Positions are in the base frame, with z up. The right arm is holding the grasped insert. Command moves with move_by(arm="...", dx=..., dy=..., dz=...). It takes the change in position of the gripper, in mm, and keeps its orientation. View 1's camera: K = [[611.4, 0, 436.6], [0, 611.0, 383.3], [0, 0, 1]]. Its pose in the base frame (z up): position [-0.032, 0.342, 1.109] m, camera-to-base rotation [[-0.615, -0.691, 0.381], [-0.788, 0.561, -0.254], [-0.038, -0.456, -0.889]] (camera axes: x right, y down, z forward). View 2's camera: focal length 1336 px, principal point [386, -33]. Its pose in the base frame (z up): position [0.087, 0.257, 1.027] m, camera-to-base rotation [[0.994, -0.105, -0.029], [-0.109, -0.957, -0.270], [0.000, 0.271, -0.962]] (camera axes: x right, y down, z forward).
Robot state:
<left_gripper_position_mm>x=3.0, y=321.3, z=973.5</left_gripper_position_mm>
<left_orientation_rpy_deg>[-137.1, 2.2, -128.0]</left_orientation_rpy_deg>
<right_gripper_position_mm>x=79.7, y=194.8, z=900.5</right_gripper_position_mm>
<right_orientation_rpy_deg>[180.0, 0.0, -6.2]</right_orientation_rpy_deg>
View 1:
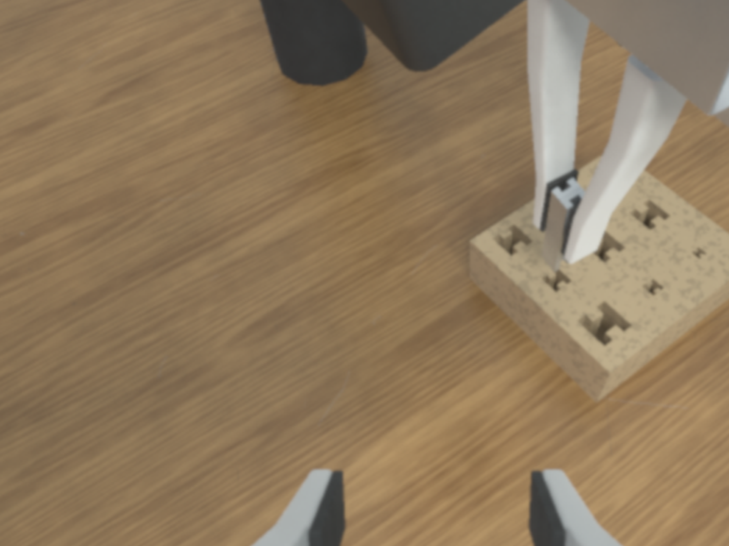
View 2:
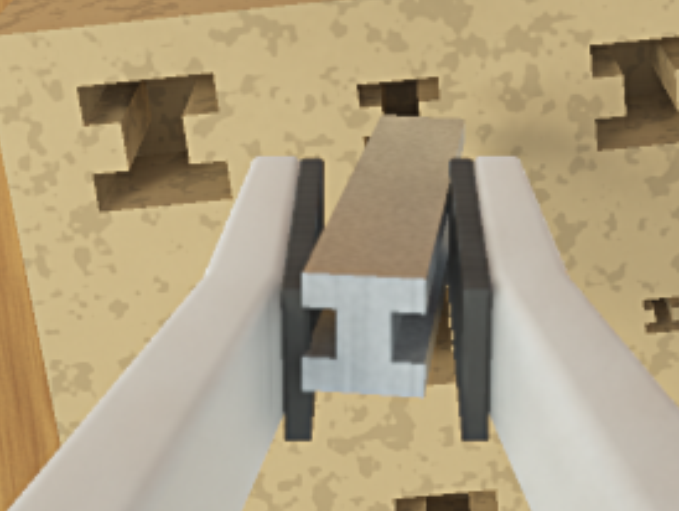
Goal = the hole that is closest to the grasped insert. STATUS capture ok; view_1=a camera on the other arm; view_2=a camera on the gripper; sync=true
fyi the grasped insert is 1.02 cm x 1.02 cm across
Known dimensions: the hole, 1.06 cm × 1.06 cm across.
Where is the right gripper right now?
x=79.7, y=194.8, z=900.5
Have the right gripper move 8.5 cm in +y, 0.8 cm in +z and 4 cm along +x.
move_by(arm="right", dx=40.0, dy=85.0, dz=8.0)
